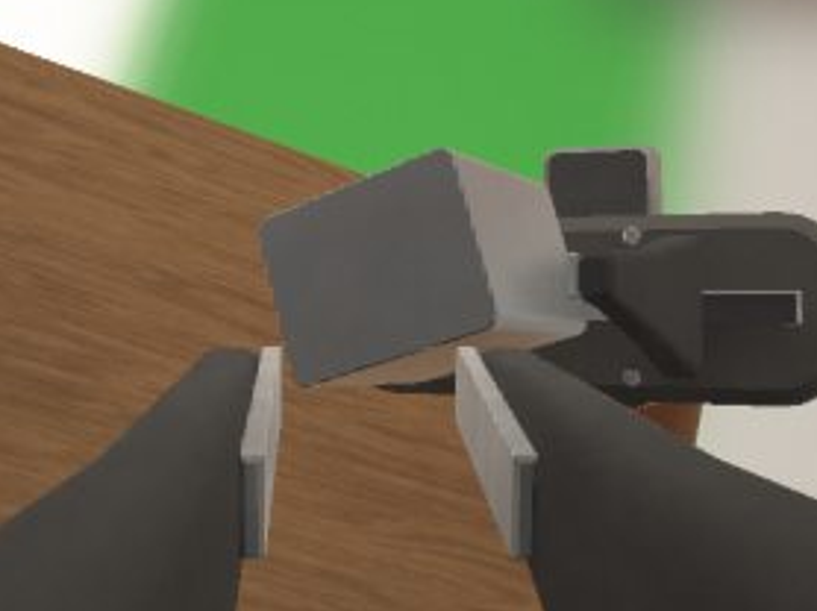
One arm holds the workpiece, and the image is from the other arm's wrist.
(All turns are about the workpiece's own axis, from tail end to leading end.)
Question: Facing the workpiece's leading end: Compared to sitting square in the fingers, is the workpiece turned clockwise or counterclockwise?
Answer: counterclockwise
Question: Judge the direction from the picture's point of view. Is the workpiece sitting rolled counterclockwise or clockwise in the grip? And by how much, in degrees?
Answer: counterclockwise, 17.1°
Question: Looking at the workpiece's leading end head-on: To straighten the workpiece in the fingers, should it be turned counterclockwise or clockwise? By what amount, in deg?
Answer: clockwise, 17.1°
